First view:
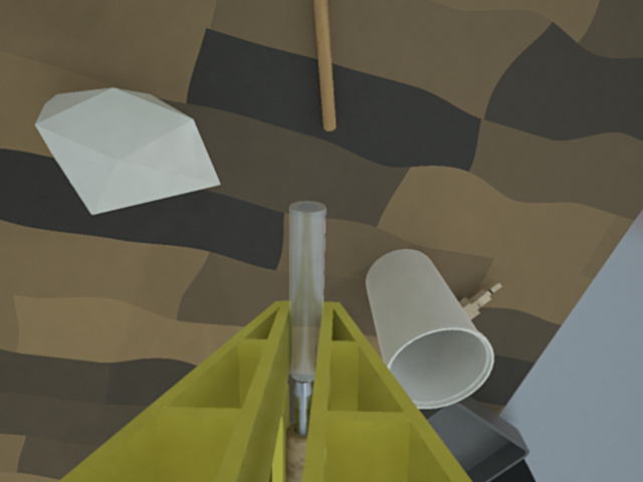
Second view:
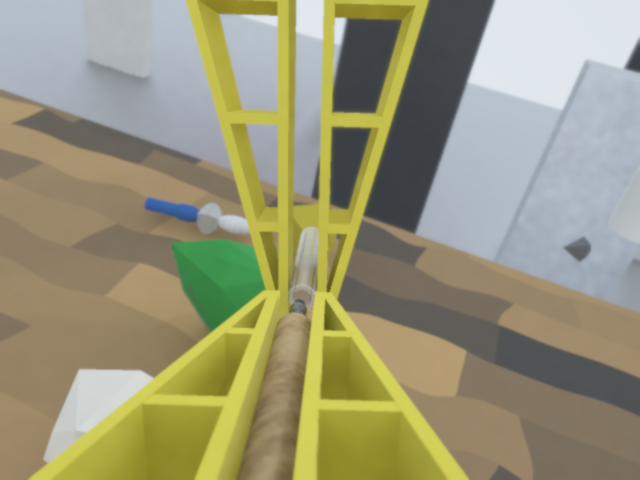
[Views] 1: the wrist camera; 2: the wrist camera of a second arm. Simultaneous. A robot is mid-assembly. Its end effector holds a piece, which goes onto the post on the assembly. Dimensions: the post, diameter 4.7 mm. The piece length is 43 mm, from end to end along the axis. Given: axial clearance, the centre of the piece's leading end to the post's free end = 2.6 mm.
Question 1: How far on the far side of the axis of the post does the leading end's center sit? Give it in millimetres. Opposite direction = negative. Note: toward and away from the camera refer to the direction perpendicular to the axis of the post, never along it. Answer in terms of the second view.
-1.1
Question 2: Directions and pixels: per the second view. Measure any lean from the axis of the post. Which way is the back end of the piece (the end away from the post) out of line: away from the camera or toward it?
Toward it
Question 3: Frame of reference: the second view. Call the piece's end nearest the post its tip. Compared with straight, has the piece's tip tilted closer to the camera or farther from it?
Farther from the camera.
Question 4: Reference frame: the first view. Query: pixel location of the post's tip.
(303, 379)
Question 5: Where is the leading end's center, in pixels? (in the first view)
(305, 372)
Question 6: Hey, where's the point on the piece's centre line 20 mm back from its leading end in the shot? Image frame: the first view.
(306, 300)
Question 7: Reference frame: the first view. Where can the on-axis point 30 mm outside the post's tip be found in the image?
(303, 263)
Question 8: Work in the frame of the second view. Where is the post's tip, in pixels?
(298, 305)
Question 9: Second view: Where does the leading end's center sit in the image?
(301, 298)
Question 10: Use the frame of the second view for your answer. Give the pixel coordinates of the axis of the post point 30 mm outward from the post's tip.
(305, 268)
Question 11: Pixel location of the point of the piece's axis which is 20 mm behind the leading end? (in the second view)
(307, 265)
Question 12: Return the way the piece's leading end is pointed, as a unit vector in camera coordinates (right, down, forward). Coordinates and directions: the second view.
[-0.03, 0.38, -0.92]
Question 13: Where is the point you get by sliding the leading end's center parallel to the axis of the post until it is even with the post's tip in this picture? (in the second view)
(301, 301)
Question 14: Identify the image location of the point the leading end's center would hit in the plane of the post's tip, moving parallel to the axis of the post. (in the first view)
(305, 381)
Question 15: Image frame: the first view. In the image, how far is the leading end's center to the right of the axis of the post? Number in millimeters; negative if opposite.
0.5
